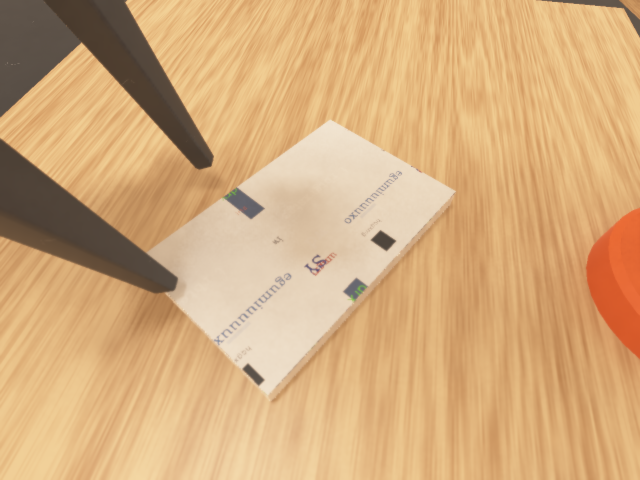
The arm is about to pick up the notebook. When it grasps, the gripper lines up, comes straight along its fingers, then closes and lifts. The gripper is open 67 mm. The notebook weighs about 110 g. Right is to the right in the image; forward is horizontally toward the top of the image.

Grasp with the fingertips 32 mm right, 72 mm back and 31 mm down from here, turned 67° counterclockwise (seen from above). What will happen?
A finger hits the table on the way in.
